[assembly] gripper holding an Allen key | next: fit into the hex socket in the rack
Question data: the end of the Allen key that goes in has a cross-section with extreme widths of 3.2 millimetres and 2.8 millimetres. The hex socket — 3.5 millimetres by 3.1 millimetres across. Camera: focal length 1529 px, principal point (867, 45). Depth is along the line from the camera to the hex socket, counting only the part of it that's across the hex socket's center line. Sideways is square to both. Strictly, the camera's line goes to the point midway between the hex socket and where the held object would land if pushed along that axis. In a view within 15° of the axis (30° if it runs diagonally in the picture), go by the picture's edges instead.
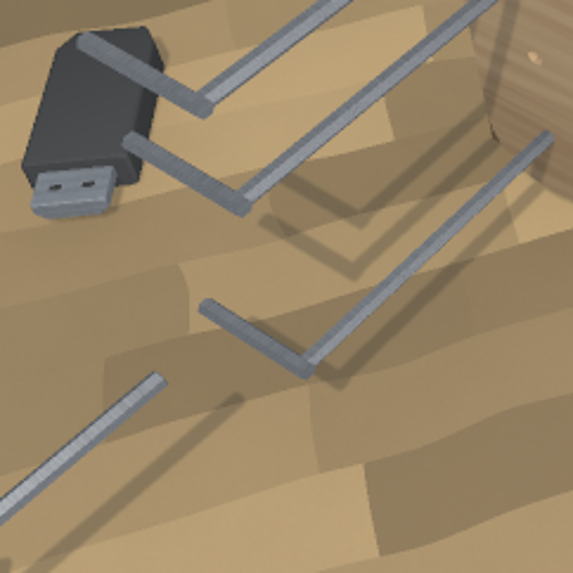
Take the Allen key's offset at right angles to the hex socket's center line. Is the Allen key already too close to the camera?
No

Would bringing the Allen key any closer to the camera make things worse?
No

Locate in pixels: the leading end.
(161, 377)

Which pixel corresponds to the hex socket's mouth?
(535, 58)

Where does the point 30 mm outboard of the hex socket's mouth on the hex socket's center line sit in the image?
(419, 160)

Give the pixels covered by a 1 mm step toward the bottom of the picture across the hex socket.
5.5

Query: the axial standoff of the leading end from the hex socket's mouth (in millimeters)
81 mm

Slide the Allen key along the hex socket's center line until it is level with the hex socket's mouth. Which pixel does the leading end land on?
(513, 68)

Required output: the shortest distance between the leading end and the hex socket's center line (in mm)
9 mm
